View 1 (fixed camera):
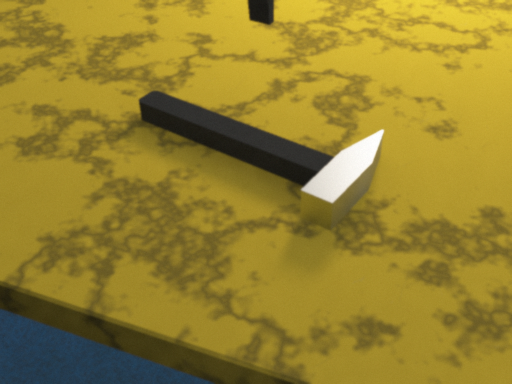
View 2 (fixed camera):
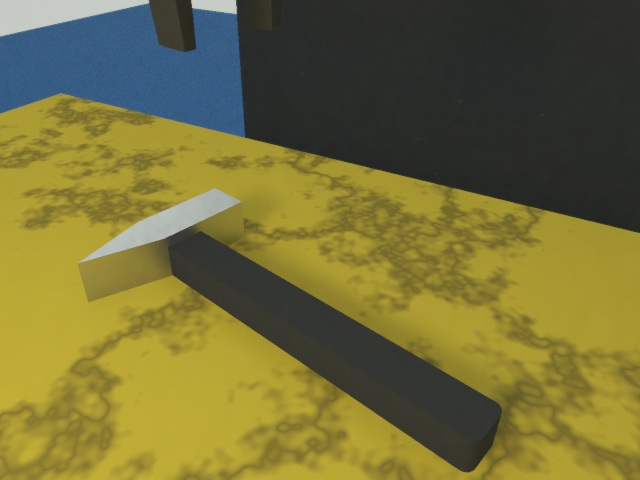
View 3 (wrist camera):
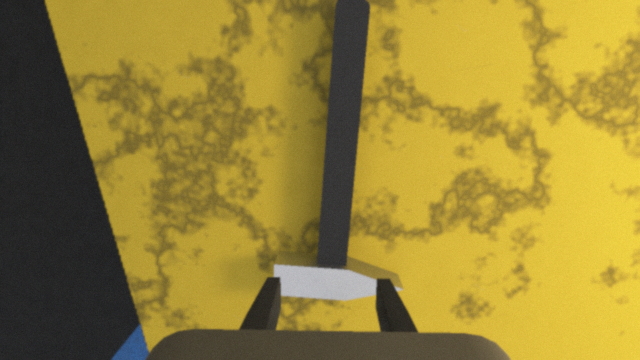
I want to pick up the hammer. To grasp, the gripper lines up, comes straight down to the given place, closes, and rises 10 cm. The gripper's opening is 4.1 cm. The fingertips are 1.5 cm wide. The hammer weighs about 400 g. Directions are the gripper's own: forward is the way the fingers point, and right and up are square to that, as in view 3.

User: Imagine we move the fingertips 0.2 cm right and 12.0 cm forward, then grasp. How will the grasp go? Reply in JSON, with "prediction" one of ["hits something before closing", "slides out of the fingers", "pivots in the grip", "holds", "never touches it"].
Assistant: {"prediction": "holds"}

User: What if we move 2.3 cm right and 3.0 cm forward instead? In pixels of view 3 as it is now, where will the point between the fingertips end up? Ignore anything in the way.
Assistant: (373, 262)

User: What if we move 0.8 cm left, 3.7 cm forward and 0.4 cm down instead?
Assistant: (313, 262)

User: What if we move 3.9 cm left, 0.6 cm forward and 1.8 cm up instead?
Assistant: (238, 247)
